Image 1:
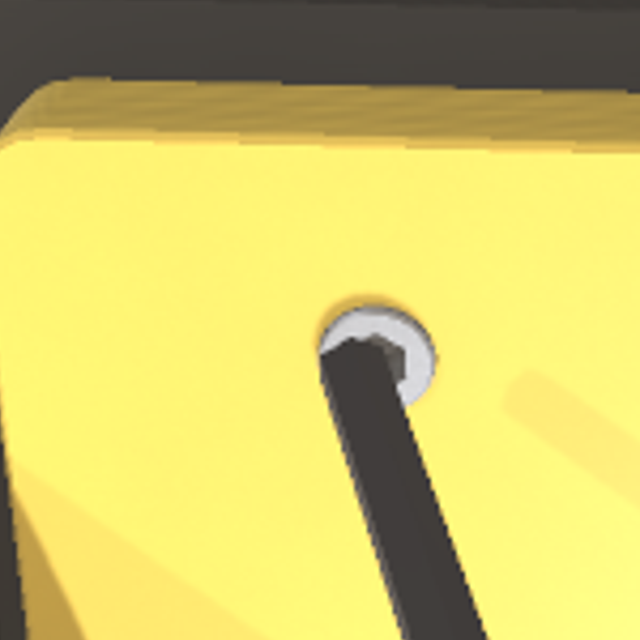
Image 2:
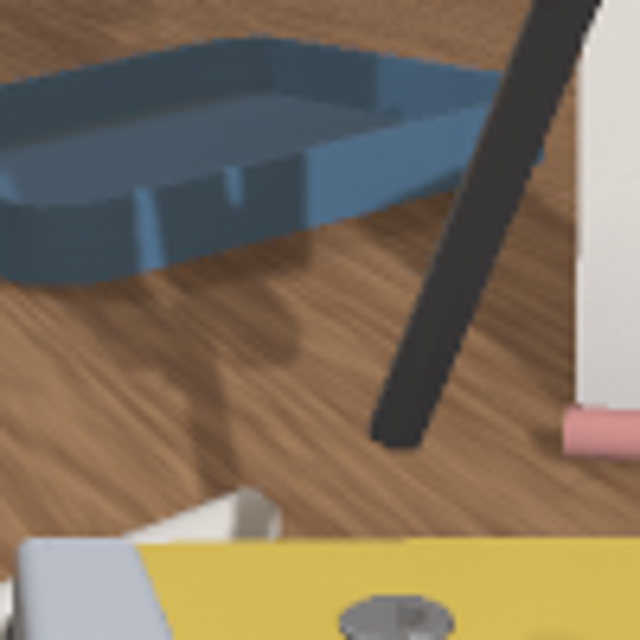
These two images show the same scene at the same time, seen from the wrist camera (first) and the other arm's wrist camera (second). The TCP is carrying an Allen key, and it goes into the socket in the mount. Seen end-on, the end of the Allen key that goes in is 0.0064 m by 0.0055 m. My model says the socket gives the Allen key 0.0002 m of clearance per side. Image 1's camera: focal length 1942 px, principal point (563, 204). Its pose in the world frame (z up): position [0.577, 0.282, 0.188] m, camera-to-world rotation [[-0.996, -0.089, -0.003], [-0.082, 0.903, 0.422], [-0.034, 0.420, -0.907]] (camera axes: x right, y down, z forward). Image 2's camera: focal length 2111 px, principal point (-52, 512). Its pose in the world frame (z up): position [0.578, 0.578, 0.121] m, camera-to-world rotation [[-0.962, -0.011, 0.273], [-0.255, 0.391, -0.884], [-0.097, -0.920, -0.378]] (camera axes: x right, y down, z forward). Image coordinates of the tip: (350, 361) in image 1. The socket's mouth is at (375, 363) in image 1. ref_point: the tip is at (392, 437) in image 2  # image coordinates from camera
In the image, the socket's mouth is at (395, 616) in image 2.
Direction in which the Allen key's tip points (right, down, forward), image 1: [-0.30, -0.56, 0.78]
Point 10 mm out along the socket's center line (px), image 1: (362, 416)
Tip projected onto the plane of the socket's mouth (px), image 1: (373, 278)
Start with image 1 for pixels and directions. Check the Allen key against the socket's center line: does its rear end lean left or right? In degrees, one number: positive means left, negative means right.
-21
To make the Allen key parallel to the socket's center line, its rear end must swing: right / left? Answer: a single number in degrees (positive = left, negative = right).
21
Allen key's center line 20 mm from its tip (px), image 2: (457, 274)
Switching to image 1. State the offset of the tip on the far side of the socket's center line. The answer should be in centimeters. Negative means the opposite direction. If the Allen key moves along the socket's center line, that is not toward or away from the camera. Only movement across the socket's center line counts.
-0.90
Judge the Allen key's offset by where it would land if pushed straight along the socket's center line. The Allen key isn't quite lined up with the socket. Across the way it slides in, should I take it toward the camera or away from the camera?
away
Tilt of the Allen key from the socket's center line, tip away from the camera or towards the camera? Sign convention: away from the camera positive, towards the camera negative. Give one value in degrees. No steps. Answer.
-6
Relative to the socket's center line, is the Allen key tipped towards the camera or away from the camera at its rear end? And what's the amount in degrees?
6 degrees away
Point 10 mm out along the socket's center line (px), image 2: (393, 527)
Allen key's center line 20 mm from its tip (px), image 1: (403, 517)
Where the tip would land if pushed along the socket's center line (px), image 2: (395, 578)
